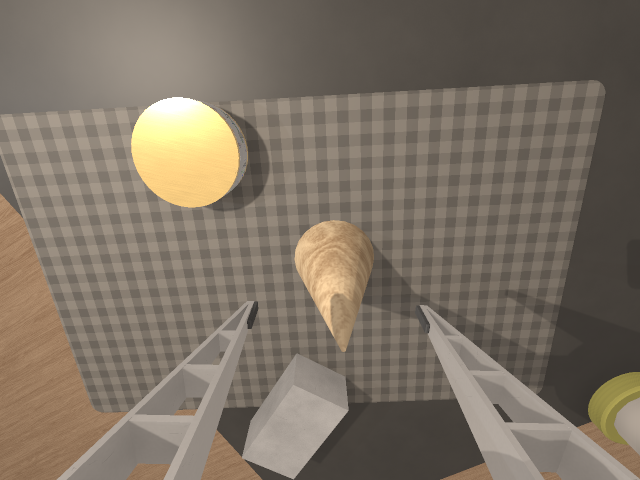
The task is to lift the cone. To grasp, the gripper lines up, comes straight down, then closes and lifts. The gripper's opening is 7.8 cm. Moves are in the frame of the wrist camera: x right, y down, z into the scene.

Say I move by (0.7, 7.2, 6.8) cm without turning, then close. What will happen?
The fingers miss it, and close on air.

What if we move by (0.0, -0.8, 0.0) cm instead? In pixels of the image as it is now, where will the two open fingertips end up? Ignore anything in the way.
(258, 290) and (415, 293)

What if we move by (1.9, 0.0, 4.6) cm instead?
(301, 290) and (423, 293)

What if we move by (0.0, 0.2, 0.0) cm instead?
(258, 308) and (415, 312)

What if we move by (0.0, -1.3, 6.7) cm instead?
(276, 267) and (387, 269)
